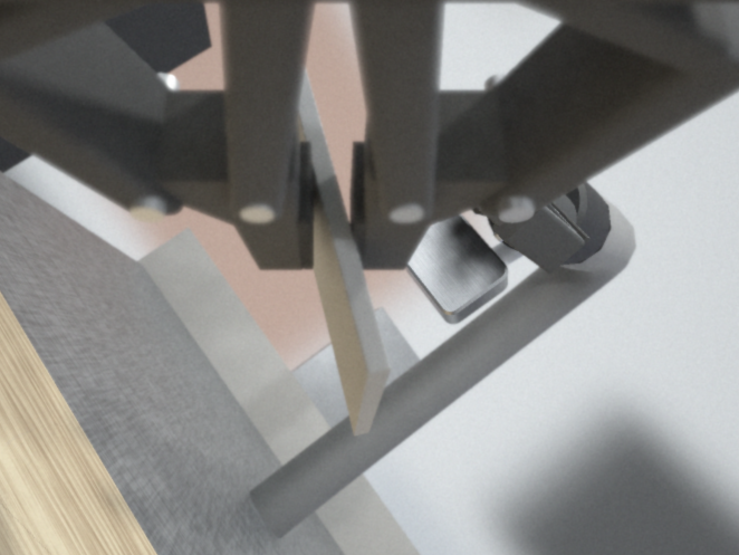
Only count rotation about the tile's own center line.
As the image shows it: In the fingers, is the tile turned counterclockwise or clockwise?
Counterclockwise
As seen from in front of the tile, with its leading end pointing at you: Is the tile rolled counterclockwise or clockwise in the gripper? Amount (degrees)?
13 deg clockwise
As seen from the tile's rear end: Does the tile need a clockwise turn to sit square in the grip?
Yes
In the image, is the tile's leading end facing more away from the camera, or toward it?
Away
